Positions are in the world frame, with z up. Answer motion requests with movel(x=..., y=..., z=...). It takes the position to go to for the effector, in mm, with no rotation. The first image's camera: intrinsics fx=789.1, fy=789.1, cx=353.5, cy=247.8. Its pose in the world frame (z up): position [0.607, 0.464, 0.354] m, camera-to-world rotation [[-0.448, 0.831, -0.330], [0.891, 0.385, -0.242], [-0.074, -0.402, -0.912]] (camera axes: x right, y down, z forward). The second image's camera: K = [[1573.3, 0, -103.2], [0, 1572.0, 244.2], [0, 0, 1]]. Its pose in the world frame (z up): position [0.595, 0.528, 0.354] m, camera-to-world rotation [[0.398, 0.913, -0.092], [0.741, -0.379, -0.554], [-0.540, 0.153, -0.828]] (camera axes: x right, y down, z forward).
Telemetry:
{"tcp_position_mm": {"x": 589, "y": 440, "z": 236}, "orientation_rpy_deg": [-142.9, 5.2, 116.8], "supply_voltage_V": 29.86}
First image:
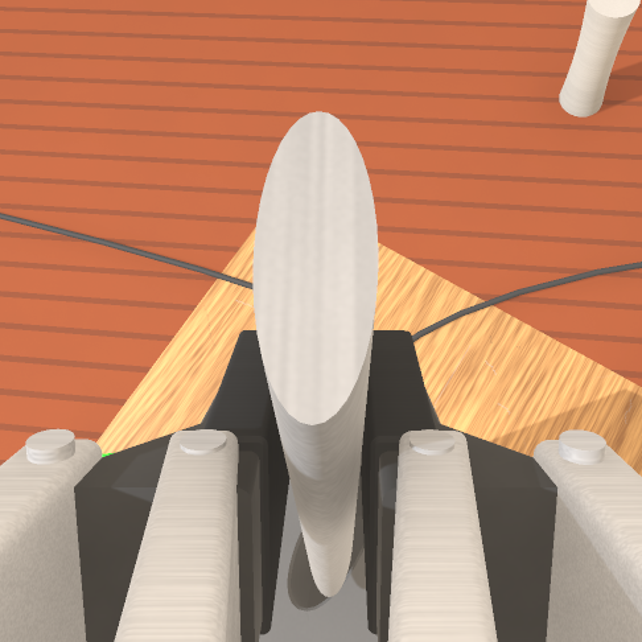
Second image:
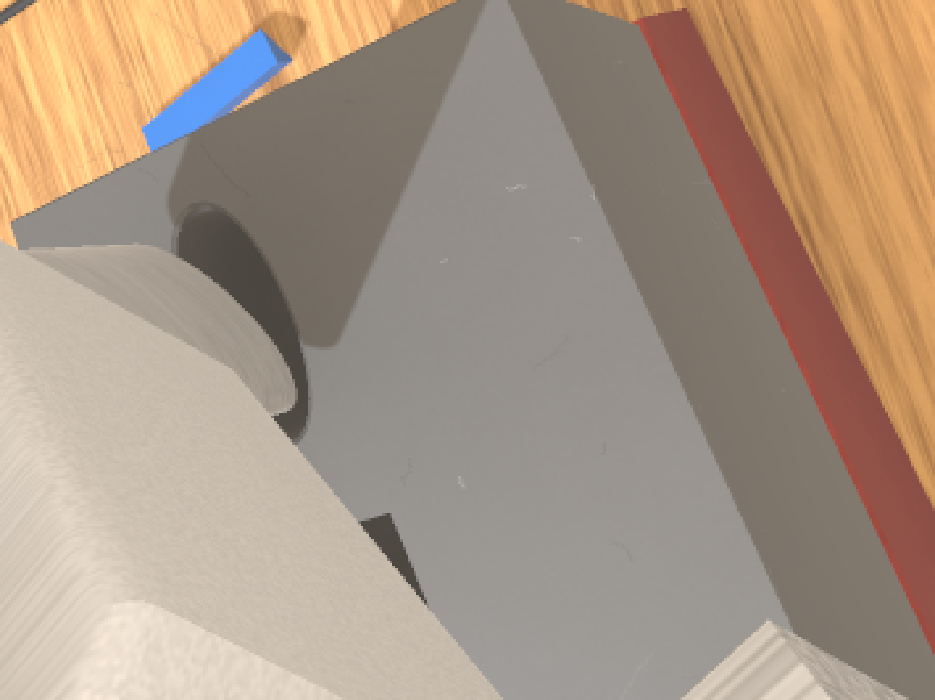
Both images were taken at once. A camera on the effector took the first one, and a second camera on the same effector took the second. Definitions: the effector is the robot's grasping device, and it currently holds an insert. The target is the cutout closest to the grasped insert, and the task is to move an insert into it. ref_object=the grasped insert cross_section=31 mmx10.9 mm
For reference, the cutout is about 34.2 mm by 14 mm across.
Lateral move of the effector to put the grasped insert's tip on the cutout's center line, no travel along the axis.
movel(x=590, y=441, z=236)

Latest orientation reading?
[-142.9, 5.2, 116.8]

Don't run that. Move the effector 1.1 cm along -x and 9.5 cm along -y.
movel(x=578, y=345, z=236)
